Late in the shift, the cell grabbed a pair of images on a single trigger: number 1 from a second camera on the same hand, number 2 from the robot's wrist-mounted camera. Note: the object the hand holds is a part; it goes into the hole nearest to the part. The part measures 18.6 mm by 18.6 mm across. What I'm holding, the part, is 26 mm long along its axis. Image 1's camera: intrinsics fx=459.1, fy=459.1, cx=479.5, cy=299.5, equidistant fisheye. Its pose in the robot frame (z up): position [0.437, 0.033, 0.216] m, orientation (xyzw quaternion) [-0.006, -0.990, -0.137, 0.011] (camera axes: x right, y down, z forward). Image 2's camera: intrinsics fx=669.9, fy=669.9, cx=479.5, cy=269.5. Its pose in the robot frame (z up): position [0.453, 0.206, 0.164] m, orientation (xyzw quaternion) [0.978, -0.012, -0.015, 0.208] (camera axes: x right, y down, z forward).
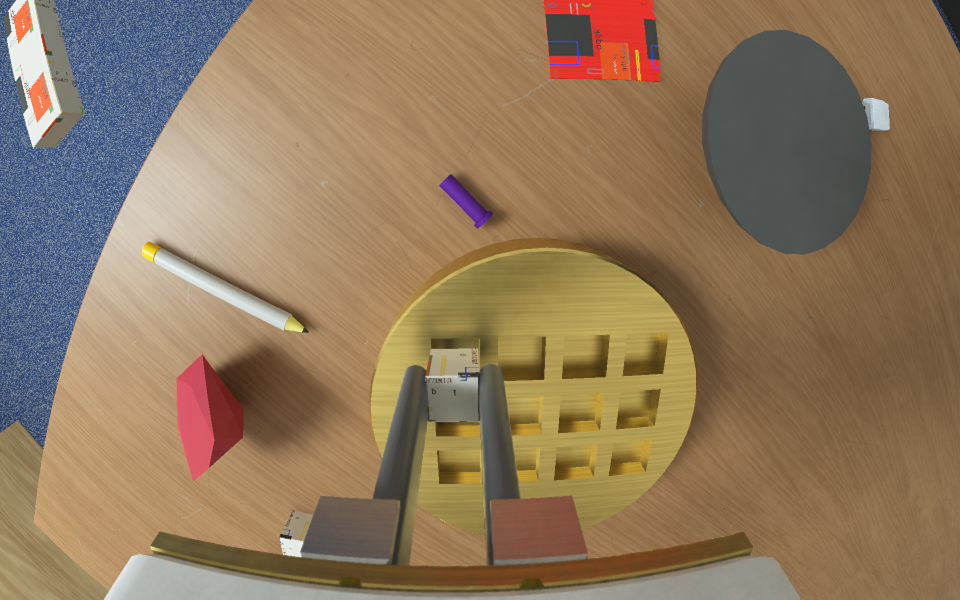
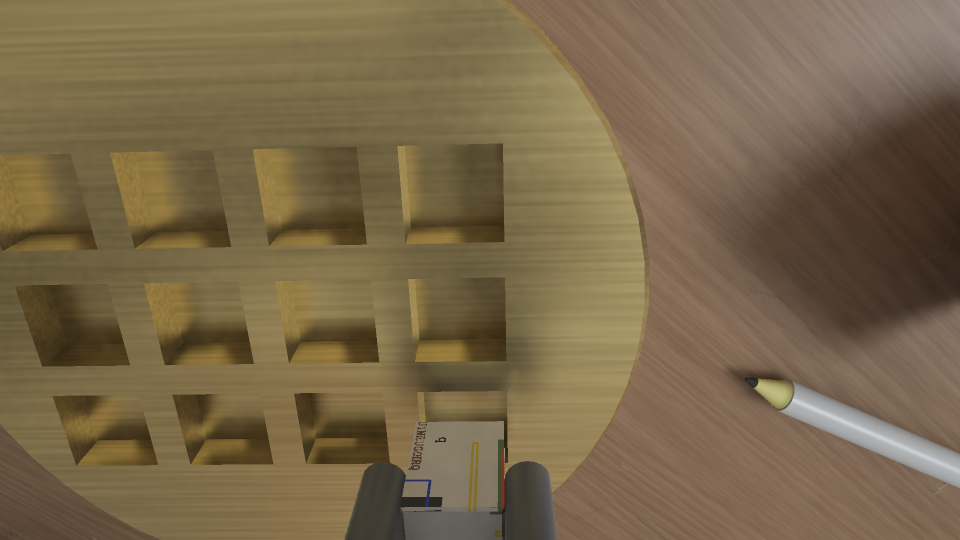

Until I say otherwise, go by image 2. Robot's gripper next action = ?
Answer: It's lined up and straight, so guide it straight in.
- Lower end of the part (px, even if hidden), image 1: (454, 369)
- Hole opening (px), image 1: (455, 360)
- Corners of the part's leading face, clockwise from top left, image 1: (432, 349), (476, 349), (476, 388), (434, 389)
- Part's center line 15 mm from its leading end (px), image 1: (453, 386)
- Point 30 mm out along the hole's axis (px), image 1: (453, 393)
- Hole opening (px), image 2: (463, 428)
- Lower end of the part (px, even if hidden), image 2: (461, 455)
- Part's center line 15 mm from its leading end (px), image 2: (457, 505)
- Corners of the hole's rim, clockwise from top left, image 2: (417, 392), (506, 391), (507, 462), (422, 463)
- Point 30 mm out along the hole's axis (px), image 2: (456, 526)
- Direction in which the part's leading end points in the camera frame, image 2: [0.03, -0.41, 0.91]
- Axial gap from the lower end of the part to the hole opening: 9.4 mm
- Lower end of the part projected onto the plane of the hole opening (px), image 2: (463, 428)
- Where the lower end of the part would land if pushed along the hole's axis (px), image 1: (455, 360)
